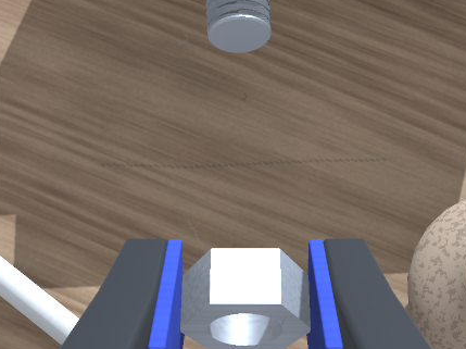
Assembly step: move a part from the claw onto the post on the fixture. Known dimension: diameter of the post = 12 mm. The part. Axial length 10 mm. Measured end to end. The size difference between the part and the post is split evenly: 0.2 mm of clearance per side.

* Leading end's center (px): (245, 275)
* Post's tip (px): (239, 36)
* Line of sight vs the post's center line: 57.2 degrees
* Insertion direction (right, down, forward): [-0.05, -0.95, 0.32]
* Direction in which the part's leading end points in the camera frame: [0.00, -0.87, 0.49]
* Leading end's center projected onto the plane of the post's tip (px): (234, 50)
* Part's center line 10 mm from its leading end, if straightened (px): (248, 332)

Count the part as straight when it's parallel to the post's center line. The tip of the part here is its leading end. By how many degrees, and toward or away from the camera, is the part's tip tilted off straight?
11.2 degrees, away from the camera.

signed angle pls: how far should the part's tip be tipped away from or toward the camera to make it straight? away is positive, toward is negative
-11.2°

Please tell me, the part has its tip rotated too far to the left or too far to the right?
Too far to the right.

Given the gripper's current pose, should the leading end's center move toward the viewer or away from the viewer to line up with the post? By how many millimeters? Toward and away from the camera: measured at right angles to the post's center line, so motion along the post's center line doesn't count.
Toward, 5 mm
